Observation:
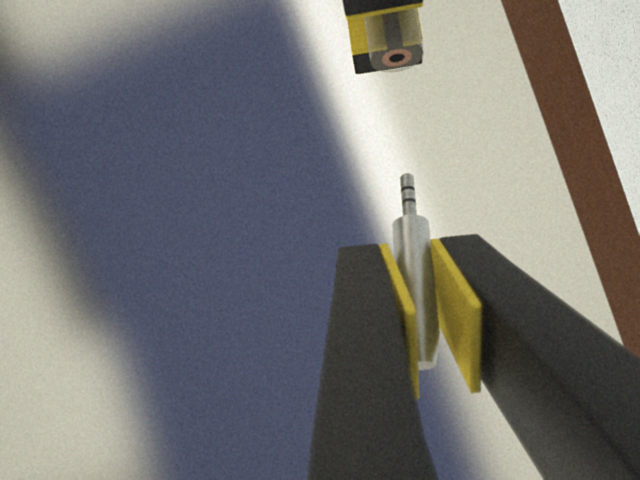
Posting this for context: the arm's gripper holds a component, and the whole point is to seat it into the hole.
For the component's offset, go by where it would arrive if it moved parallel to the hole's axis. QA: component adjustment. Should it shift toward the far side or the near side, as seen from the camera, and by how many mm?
Near side, 10 mm
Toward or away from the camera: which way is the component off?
Away from the camera
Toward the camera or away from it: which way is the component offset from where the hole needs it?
Away
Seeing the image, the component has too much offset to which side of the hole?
The left
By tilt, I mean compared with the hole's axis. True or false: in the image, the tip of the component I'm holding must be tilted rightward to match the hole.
False
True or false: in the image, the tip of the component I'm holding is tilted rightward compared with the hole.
True
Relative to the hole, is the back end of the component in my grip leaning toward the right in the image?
No
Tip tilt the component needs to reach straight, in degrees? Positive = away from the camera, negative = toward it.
-13°
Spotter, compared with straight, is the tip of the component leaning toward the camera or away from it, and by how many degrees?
Away from the camera, 13°
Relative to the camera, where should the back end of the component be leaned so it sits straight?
Away from the camera
